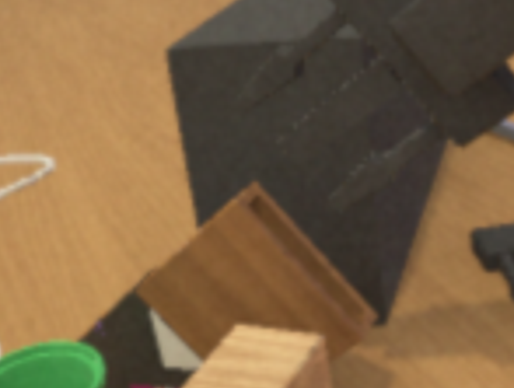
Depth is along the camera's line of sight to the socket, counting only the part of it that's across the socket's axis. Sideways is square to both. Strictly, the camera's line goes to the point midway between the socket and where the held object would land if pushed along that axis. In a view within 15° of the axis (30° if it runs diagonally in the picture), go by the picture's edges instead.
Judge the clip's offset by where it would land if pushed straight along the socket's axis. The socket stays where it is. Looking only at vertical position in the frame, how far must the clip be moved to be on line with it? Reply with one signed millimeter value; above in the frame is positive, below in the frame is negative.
-20 mm

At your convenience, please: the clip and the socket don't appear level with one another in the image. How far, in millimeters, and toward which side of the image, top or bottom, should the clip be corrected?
Toward the bottom, 20 mm

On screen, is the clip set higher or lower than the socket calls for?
higher

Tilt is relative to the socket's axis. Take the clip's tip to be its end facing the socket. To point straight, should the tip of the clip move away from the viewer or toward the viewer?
toward

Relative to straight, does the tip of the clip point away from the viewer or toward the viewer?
away

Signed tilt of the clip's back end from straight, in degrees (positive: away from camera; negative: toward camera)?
-4°
